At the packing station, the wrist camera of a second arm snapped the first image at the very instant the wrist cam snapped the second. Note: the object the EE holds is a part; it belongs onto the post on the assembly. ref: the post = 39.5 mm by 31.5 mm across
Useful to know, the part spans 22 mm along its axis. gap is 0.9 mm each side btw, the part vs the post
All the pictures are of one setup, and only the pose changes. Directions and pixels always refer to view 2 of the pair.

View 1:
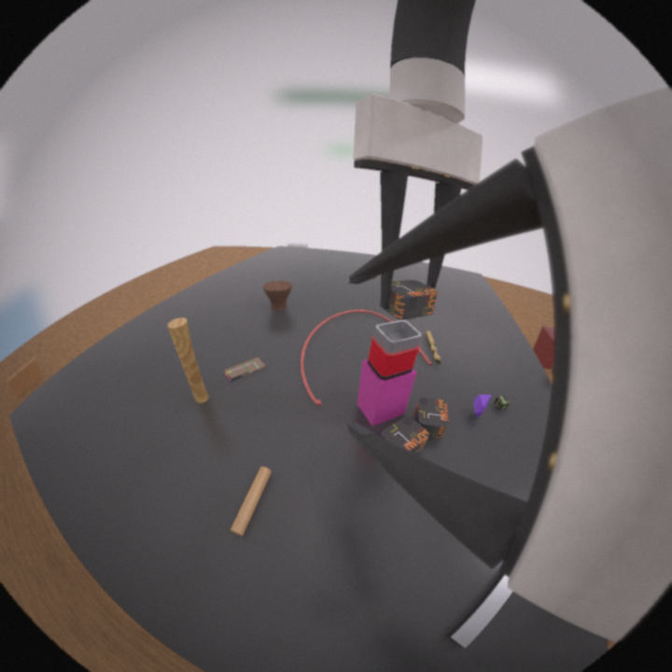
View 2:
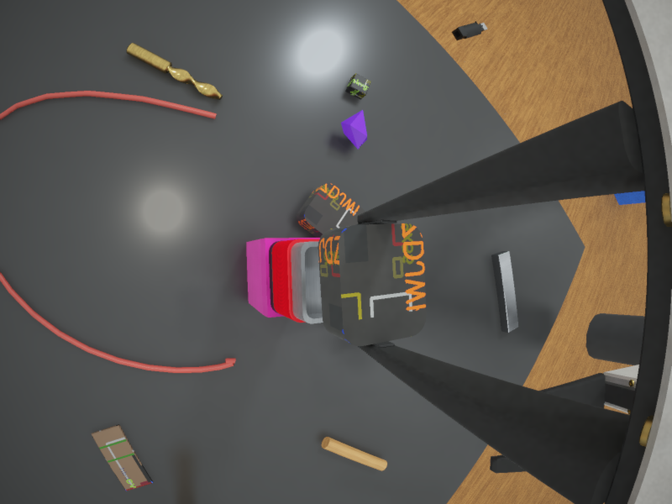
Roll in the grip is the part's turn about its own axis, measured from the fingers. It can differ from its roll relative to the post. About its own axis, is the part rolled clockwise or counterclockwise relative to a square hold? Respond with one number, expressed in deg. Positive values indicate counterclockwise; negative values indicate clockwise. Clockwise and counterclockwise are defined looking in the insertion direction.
4.2

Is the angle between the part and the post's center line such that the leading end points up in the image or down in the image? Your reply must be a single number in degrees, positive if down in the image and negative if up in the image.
-0.5

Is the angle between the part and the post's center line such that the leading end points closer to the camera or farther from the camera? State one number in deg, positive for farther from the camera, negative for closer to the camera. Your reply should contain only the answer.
4.3

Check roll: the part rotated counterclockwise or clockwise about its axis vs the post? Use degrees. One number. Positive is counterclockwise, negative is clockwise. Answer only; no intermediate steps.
2.0

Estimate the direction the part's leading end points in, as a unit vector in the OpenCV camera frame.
[-0.39, 0.00, 0.92]

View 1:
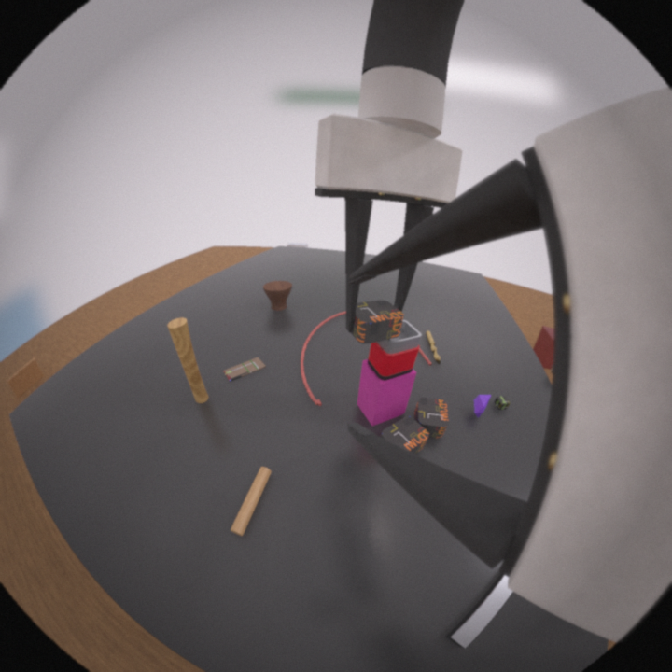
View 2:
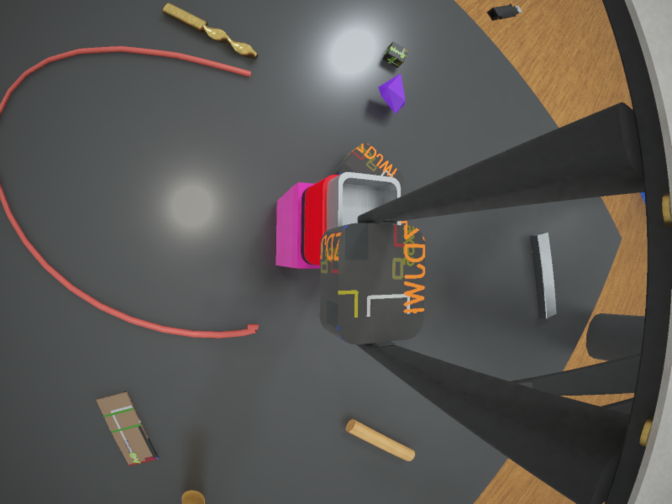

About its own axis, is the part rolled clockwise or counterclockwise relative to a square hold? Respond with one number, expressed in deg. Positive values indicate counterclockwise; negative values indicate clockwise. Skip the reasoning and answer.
0.0

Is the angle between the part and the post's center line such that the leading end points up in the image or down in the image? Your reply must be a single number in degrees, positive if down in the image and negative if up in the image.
0.2

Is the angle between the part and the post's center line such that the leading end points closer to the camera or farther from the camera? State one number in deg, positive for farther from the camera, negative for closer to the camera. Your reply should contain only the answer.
2.0

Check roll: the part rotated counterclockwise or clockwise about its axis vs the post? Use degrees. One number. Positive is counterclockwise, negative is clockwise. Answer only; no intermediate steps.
0.0

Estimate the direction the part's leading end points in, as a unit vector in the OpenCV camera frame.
[-0.36, 0.01, 0.93]

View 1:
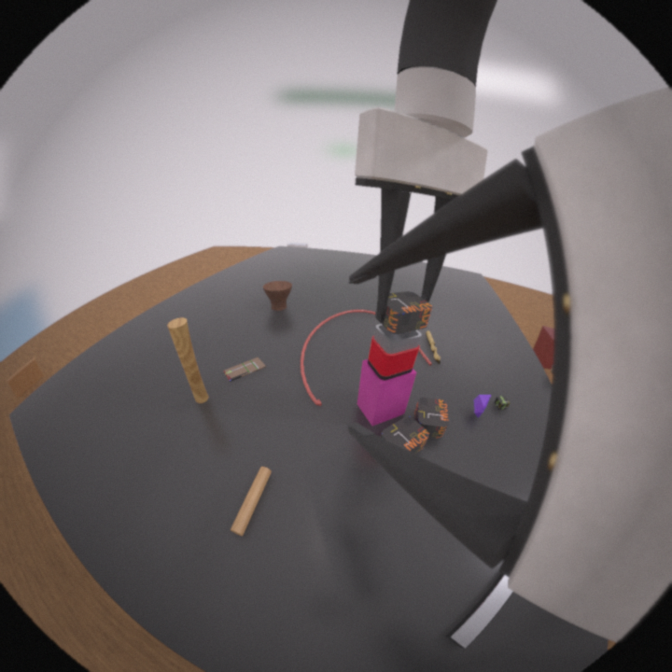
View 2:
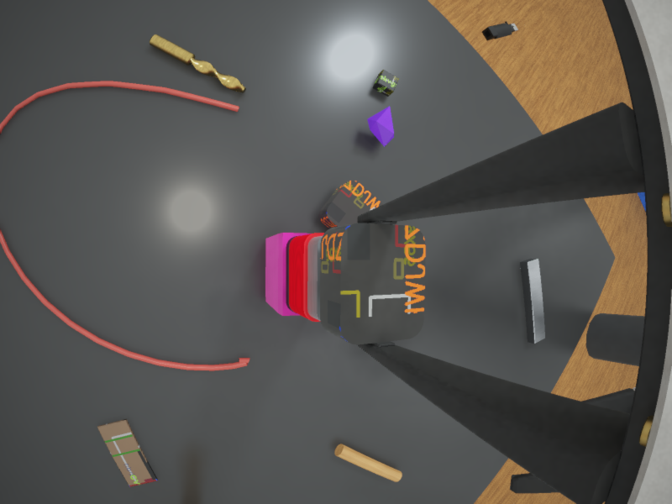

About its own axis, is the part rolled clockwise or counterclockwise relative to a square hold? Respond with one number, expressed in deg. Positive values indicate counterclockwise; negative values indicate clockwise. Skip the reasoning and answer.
0.0

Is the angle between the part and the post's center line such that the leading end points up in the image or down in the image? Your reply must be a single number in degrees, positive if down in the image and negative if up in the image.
0.0

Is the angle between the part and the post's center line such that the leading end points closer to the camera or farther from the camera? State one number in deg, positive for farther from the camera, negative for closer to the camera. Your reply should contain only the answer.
0.0

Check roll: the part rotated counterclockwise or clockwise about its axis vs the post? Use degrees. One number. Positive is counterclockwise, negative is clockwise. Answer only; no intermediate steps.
0.0

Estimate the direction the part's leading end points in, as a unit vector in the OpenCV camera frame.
[-0.39, 0.00, 0.92]

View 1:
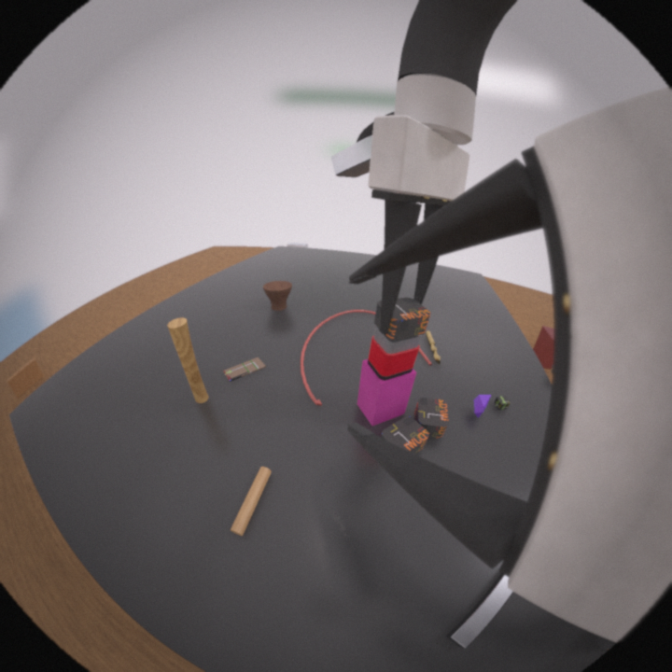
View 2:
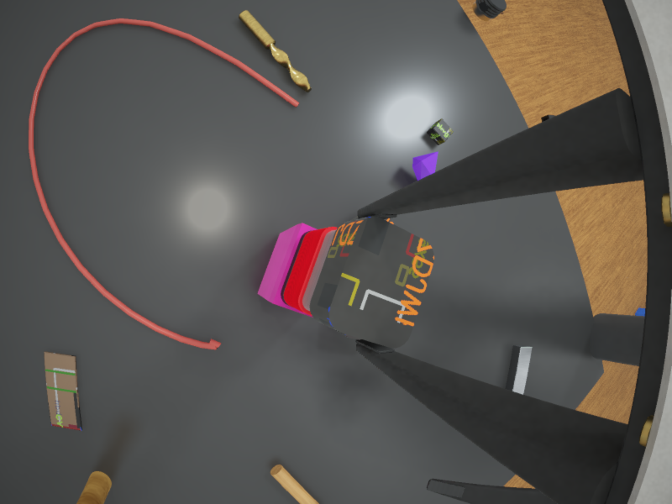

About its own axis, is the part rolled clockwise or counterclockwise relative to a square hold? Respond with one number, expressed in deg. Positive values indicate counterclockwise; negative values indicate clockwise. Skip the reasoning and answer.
-20.6

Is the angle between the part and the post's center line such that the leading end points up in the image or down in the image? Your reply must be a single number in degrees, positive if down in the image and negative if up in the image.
0.2

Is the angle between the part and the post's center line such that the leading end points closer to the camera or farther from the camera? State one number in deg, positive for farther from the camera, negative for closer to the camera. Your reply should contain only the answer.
-0.3

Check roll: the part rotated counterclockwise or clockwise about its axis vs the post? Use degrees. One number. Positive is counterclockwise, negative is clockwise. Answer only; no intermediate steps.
0.0

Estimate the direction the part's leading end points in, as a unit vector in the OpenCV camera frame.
[-0.39, 0.01, 0.92]

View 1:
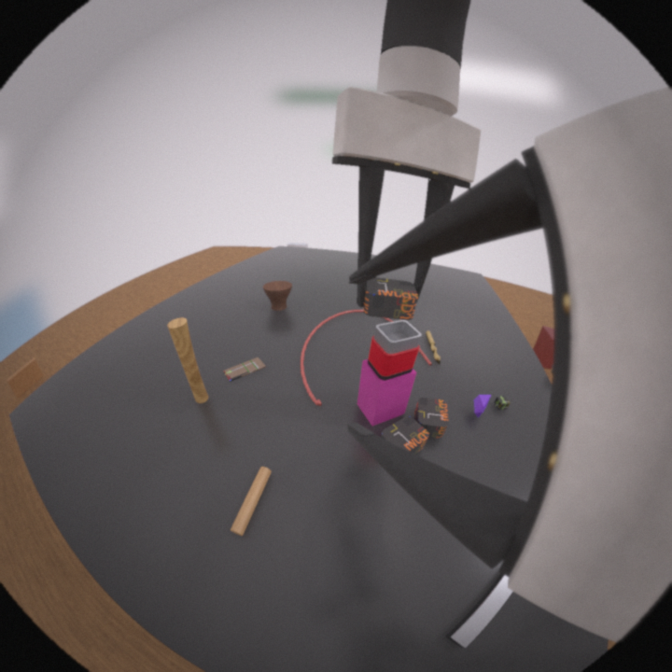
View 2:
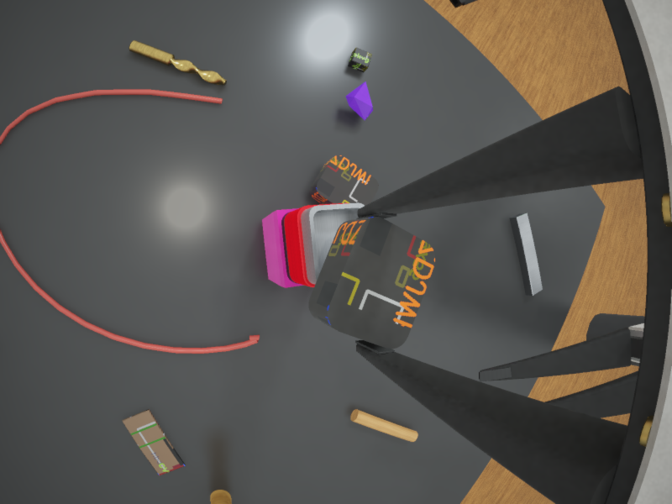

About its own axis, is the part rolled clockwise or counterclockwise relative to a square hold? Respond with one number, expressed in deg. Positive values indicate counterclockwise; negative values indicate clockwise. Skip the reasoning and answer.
-22.4

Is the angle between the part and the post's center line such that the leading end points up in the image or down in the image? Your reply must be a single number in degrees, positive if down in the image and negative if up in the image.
-1.2

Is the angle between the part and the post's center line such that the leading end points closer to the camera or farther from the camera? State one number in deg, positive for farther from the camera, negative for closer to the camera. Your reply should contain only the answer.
-0.2

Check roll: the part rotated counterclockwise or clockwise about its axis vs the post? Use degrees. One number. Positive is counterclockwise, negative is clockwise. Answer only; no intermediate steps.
-29.6

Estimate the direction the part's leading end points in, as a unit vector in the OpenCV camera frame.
[-0.39, -0.02, 0.92]
